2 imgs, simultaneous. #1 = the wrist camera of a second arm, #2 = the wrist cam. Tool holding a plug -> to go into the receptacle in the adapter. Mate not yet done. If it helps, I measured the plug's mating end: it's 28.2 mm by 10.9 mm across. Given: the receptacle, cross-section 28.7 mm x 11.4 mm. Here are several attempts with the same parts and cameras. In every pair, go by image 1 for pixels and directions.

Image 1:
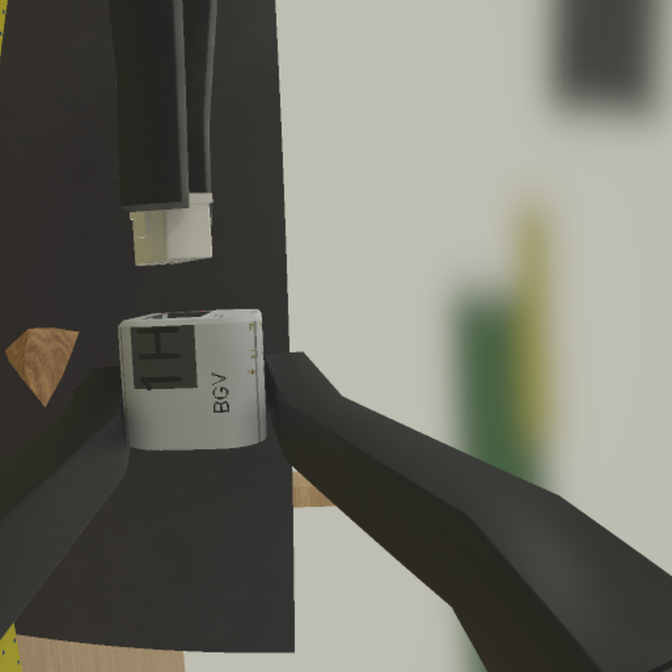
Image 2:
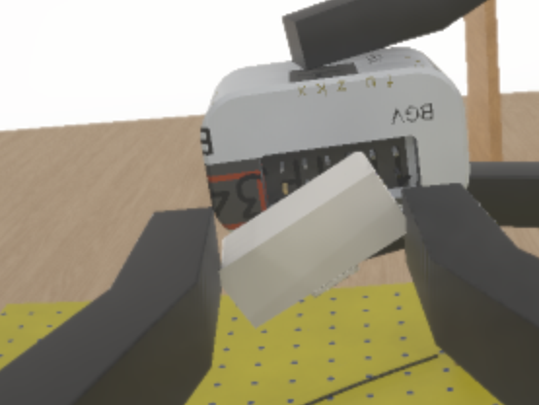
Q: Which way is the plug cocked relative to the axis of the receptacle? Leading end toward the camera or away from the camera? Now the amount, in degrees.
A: 1.1° away
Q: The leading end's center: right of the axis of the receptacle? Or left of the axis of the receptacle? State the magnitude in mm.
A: 1.9 mm left
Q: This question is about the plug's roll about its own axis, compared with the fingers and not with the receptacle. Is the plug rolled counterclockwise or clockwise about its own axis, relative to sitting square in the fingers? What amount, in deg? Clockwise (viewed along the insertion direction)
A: 28.5° counterclockwise
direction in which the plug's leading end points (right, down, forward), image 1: [0.07, 1.00, 0.06]

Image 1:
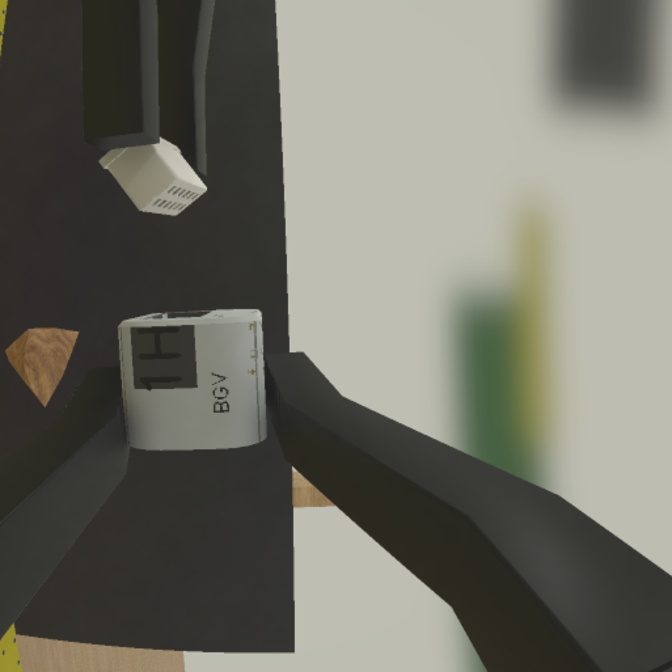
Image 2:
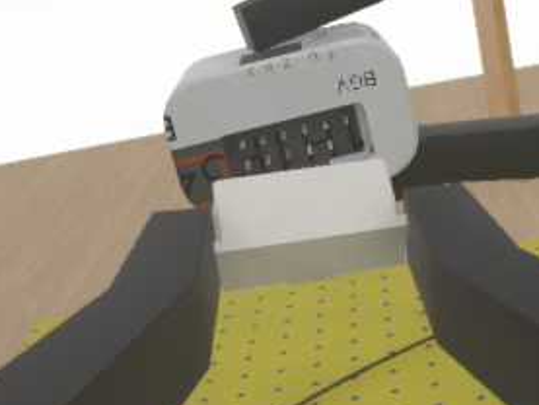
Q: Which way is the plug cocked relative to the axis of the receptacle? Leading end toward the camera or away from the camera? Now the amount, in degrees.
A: 6.2° toward
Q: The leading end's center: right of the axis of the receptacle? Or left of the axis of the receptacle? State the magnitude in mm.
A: 0.0 mm
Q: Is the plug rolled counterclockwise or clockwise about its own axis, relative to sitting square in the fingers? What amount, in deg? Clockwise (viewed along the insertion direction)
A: 1.3° clockwise
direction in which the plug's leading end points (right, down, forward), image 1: [0.61, 0.79, 0.01]

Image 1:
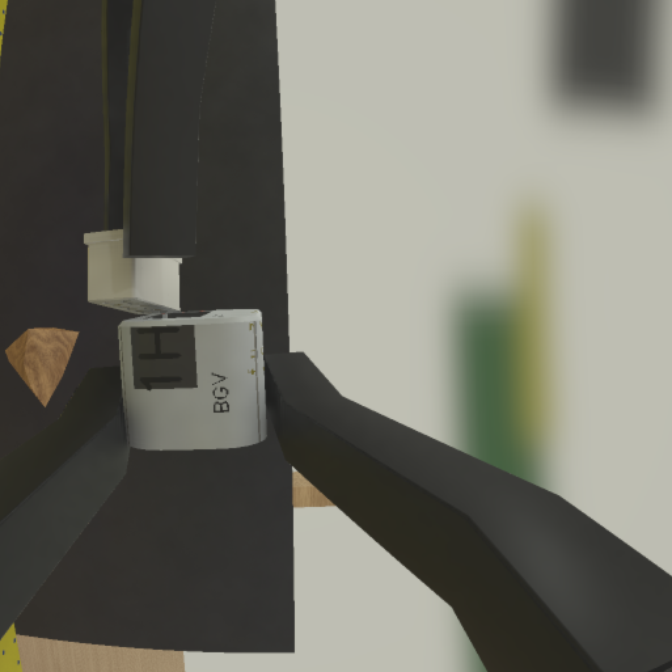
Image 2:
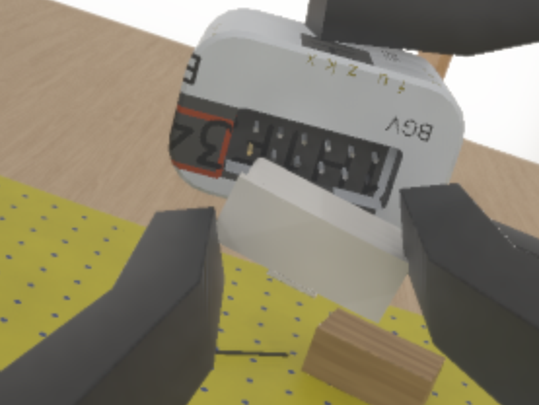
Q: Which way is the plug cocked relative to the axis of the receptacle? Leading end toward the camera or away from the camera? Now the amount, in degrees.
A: 8.2° toward
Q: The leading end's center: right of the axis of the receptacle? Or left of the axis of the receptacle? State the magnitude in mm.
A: 9.9 mm left
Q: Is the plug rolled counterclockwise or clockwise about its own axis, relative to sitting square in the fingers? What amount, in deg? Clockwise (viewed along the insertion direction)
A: 31.9° clockwise
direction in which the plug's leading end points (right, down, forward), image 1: [0.04, 0.99, -0.11]
